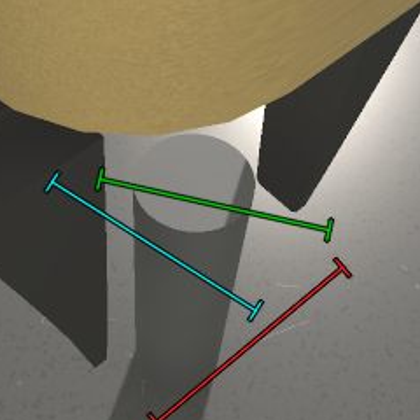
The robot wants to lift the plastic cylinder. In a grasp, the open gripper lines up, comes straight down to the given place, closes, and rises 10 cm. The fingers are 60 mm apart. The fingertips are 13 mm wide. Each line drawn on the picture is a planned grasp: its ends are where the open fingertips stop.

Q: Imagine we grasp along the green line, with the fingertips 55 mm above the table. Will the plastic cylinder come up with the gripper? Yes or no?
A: No
